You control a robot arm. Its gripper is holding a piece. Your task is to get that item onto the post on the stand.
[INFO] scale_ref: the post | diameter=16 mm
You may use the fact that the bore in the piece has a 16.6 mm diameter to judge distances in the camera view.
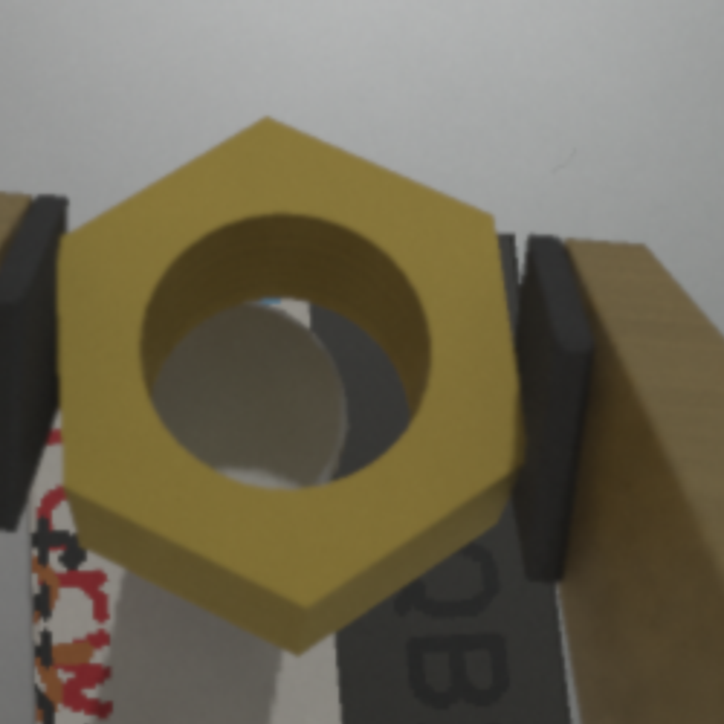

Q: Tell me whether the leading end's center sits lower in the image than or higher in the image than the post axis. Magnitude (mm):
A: 1.6 mm lower
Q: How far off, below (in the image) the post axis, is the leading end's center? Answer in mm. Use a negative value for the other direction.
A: 1.6
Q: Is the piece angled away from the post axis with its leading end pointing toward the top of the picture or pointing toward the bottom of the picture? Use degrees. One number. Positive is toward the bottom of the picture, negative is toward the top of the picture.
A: 7.7
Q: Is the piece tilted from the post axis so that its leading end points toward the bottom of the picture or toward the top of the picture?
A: Down
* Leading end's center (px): (279, 421)
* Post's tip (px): (231, 409)
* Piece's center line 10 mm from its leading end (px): (283, 367)
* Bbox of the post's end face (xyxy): [122, 303, 340, 519]
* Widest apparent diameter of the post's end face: 219 px
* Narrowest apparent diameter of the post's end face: 215 px
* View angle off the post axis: 10.8°
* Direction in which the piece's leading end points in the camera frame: [0.03, 0.44, 0.90]
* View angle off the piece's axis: 18.1°
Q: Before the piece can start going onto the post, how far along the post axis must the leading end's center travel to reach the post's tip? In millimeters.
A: Unclear from nearly end-on: roughly 1 to 14 mm. A side view would settle it.
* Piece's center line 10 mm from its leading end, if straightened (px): (286, 390)
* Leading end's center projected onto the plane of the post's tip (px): (276, 434)
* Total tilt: 7.8°
